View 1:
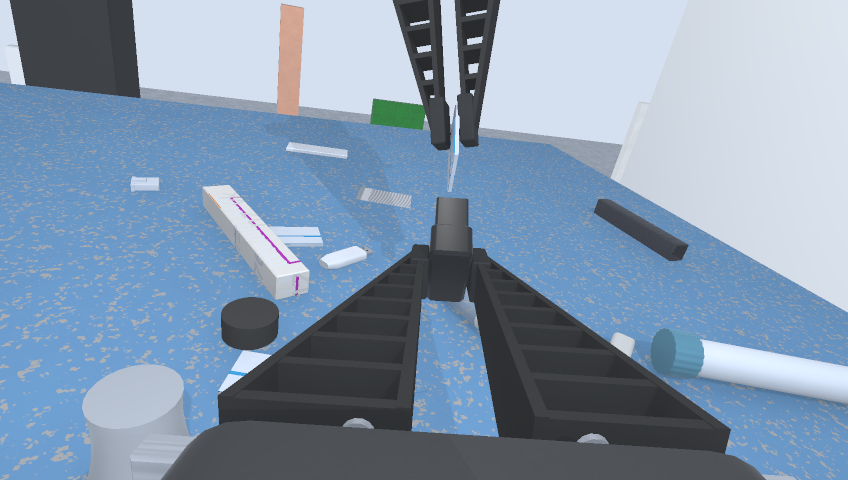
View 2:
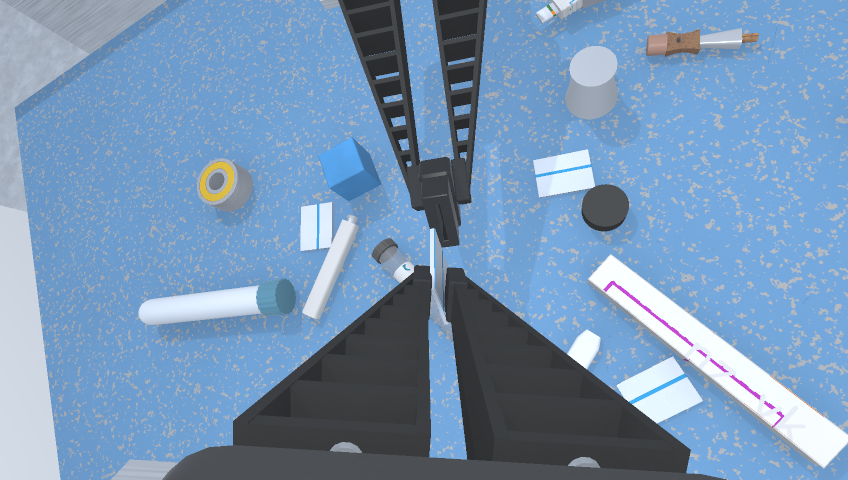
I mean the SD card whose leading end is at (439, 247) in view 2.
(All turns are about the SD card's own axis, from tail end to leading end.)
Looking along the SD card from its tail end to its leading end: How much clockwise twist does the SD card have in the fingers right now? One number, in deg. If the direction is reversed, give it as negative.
-18

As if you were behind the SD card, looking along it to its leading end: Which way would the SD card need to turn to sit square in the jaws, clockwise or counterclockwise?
clockwise

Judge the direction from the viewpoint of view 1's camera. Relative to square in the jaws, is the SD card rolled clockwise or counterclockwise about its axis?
clockwise

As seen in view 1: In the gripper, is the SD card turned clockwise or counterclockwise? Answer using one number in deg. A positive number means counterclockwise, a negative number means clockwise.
-18
